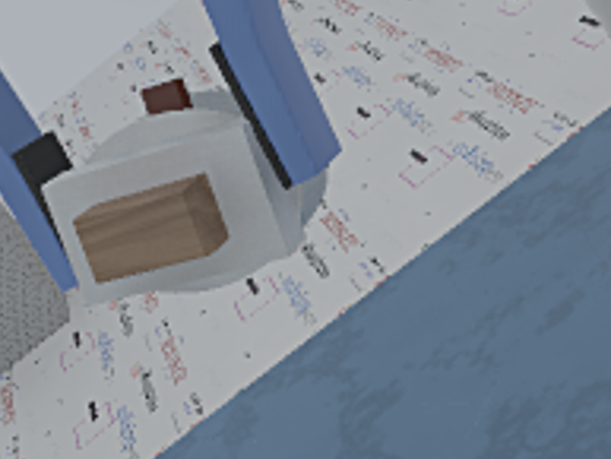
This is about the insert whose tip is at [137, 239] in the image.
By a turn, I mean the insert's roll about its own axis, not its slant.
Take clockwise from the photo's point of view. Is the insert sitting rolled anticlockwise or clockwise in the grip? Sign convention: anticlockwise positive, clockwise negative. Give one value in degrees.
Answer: -8.9
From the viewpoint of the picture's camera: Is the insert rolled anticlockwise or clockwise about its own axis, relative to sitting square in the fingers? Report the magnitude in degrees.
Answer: 8.9° clockwise
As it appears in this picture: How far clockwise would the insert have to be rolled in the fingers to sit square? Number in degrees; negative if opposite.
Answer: -8.9
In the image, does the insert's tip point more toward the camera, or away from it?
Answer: Toward
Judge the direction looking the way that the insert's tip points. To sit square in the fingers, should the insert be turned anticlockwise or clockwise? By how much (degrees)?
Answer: 8.9° clockwise
